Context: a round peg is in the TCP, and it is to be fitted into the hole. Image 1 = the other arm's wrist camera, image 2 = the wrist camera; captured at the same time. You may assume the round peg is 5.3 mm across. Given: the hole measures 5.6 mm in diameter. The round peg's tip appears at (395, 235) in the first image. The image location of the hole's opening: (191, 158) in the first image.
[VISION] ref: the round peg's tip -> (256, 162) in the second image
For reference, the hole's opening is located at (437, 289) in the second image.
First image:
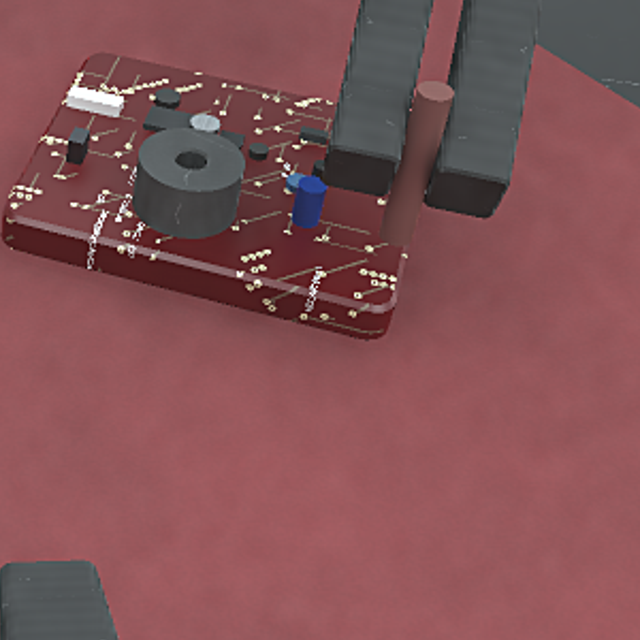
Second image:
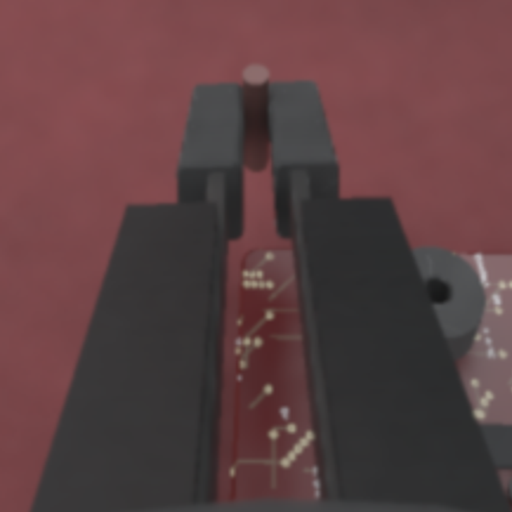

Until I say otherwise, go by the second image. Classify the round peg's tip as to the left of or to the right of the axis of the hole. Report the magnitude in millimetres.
40.3 mm left
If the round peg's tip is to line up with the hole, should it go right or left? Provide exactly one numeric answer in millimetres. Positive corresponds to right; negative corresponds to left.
40.3
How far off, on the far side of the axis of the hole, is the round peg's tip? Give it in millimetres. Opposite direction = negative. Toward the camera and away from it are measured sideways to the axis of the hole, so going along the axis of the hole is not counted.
16.6
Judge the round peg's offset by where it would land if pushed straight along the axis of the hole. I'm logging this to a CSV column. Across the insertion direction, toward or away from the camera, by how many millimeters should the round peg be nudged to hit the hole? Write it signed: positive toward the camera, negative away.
16.6
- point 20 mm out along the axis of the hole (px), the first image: (207, 66)
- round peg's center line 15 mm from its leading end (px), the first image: (416, 160)
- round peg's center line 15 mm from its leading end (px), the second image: (256, 117)
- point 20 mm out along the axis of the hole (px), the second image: (450, 233)
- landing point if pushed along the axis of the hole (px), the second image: (257, 191)
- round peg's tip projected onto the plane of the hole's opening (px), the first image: (381, 285)
